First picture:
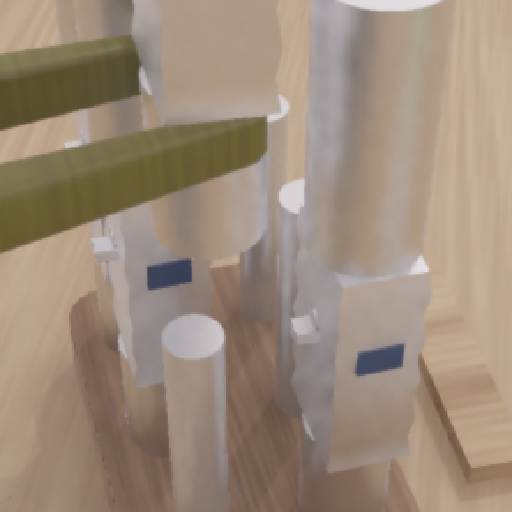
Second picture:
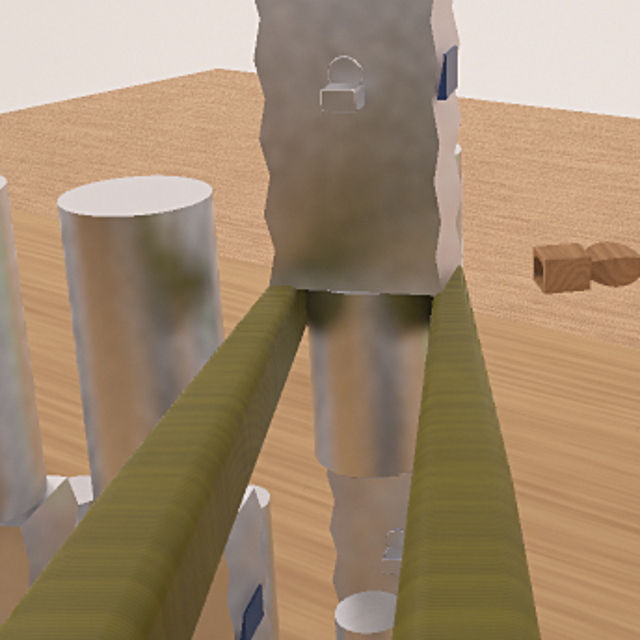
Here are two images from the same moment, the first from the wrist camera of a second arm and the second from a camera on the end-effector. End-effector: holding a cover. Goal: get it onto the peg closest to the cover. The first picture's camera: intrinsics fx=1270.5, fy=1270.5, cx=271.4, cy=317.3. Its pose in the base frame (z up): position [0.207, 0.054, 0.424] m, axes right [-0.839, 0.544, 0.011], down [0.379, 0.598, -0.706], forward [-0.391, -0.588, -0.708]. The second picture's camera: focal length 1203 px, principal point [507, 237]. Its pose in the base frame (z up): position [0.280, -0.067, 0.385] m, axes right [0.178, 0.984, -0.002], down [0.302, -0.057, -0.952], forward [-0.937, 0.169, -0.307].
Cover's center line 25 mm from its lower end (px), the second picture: [369, 264]
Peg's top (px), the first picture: [193, 336]
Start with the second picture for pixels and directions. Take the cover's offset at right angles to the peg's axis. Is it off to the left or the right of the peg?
right
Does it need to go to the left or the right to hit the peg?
left
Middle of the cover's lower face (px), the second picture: [376, 449]
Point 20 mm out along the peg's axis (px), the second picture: [364, 475]
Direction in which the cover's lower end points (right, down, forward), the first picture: [-0.01, 0.71, 0.71]
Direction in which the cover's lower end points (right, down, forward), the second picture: [0.00, 0.95, 0.31]
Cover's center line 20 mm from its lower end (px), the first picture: [204, 100]
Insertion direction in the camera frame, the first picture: [-0.01, 0.71, 0.71]
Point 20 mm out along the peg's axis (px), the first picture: [188, 234]
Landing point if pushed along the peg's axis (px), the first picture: [212, 338]
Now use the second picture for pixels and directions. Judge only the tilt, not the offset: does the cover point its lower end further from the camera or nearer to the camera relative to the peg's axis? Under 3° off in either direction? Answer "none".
none
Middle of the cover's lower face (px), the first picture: [208, 223]
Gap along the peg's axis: 22.4 mm
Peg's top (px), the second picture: [370, 611]
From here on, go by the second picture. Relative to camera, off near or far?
Far
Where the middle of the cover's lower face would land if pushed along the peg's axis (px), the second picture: [382, 600]
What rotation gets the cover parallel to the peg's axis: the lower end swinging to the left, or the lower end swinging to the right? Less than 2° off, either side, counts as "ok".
ok
